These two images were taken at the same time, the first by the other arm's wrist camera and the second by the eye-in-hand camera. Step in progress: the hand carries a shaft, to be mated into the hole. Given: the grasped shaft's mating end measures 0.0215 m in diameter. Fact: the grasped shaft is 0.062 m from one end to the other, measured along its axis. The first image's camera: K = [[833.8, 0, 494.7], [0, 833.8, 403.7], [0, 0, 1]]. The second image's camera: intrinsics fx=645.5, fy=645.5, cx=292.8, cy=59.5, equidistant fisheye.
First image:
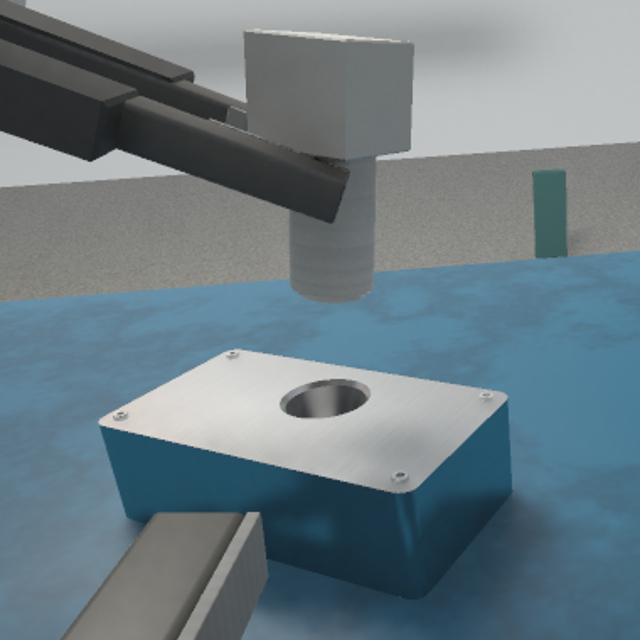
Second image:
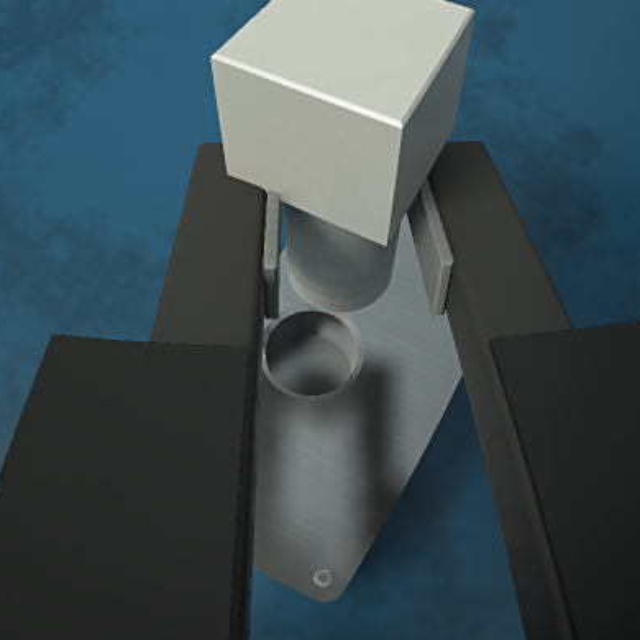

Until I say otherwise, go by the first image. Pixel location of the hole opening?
(325, 397)

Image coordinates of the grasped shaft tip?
(332, 292)

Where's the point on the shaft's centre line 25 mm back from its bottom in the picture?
(332, 196)

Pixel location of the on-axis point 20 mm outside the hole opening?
(315, 332)

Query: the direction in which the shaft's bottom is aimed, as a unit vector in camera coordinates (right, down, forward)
[-0.08, 0.91, 0.41]

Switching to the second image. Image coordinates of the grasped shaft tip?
(339, 271)

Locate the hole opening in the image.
(311, 350)

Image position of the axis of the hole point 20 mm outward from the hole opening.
(314, 323)

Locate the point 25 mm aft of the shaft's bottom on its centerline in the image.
(343, 197)

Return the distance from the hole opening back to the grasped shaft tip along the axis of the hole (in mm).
32.6 mm

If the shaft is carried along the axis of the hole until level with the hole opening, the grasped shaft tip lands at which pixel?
(331, 324)

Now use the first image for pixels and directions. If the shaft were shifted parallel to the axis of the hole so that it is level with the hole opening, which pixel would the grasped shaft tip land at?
(348, 403)

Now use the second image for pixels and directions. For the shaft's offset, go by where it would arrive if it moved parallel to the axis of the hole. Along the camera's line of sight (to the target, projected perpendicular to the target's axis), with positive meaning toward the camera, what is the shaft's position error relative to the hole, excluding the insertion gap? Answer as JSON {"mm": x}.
{"mm": -7.5}

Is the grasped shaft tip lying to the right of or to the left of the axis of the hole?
Right

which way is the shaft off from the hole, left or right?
right

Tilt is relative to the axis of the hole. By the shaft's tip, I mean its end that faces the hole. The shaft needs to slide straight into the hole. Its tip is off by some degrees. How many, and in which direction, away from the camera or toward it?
7 degrees, toward the camera.

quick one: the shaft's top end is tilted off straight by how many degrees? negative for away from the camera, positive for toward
-7°

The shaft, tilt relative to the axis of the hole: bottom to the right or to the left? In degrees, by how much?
Right, 3 degrees
